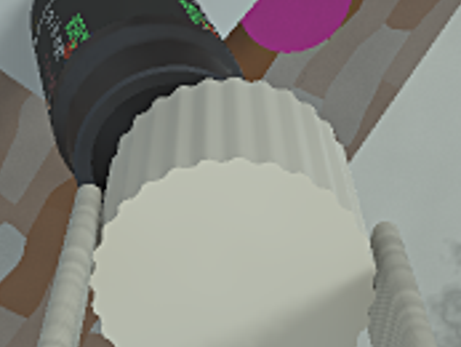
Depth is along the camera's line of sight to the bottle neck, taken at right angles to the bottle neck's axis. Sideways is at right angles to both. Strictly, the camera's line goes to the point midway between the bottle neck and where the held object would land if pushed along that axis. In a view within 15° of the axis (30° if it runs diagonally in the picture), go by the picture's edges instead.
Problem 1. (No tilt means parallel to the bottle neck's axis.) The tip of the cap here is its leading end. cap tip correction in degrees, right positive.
-11
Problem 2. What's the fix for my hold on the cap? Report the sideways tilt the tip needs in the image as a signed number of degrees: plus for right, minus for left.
-11°
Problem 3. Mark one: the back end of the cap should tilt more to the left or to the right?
right
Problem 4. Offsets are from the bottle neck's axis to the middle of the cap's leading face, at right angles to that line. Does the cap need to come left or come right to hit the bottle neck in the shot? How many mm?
Left, 5 mm
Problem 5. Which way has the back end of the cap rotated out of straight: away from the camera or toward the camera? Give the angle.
Toward the camera, 7°
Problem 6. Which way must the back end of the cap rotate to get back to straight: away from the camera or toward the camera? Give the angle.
Away from the camera, 7°
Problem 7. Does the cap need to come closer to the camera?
Yes.
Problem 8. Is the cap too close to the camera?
No.
